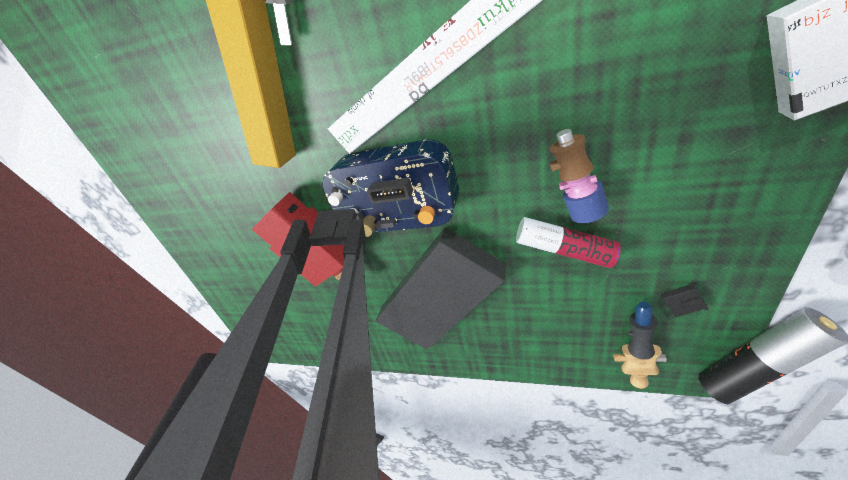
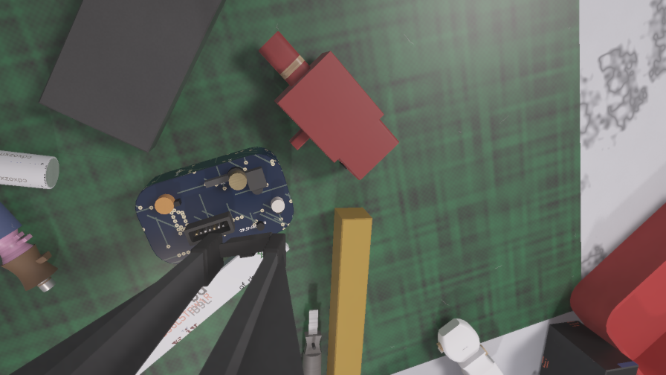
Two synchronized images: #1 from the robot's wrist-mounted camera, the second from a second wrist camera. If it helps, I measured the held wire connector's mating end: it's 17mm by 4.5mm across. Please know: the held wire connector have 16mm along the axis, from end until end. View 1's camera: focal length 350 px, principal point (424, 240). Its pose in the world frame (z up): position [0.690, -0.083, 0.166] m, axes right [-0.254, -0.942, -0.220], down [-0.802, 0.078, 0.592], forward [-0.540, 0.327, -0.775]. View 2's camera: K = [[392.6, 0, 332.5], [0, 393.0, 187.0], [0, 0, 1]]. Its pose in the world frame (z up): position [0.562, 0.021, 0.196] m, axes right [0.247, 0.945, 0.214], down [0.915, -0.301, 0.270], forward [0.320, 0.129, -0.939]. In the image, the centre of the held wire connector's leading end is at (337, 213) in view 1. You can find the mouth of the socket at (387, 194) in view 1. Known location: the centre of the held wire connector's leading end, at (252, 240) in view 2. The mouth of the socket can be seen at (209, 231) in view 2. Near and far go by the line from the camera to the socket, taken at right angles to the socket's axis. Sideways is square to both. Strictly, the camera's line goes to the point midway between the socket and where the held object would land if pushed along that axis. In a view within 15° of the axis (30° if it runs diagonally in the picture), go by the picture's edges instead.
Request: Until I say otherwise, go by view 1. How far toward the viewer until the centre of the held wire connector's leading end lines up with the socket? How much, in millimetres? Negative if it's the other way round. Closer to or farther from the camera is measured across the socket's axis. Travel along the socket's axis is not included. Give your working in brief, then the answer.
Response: View 1: leading end at (337, 213), socket at (387, 194)
View 2: leading end at (252, 240), socket at (209, 231)
Let g be the gap along the axis, d the offset away from view 1's camera, and s the offset to the right in view 1
s ≈ -14.0 mm
In view 1 it looks 19.0 mm out along the axis: 0.58 g + 0.82 d + 0.06 s = 19.0
In view 2 it looks 0.7 mm out along the axis: 0.38 g - 0.87 d - 0.3 s = 0.7
Solving: g = 17.6 mm, d = 11.7 mm
=> 11.7
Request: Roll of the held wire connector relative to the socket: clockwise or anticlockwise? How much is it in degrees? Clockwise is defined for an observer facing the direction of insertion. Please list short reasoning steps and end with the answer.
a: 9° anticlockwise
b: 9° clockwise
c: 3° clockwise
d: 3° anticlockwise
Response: Across its leading end, its midline runs from (320, 214) to (355, 211)
Matched to the socket, that would run from (321, 216) to (354, 209)
So it's rolled about 9° clockwise
=> b
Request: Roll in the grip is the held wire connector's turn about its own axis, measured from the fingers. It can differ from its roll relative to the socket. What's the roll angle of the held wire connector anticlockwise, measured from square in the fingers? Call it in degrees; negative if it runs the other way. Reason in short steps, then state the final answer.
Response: Across its leading end, its midline runs from (320, 214) to (355, 211)
Square in the fingers, that would run from (319, 212) to (356, 213)
So it's rolled about 8° anticlockwise
=> 8
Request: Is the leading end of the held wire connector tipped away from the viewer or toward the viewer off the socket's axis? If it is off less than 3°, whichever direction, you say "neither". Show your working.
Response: Leading end at (337, 213)
10 mm back along its center line: (333, 230)
If it were straight, that would be at (328, 225)
The difference has a component of 1.9 px away from the viewer
At about 1.66 px/mm, that's 1.9 / 1.66 = 1.1 mm
Its back end leans asin(1.1 / 10) = 6° that way, so its leading end points toward the viewer
=> Toward
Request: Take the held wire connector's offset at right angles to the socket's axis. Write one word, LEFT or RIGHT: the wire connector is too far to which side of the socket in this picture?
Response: LEFT
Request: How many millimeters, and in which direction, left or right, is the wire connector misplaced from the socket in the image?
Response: 14.0 mm, left
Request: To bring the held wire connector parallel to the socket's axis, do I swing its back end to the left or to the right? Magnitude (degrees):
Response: 16° left
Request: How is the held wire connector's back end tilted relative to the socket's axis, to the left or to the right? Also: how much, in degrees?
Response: 16° right
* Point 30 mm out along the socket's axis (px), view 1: (365, 230)
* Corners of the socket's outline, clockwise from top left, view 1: (369, 192), (403, 187), (406, 197), (373, 201)
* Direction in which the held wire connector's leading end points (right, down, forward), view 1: [0.05, -0.78, 0.62]
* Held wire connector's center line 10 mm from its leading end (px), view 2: (248, 244)
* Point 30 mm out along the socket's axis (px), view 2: (203, 261)
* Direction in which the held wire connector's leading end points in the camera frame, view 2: [-0.05, -0.03, 1.00]
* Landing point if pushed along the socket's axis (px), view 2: (251, 224)
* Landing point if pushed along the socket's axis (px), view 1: (352, 193)
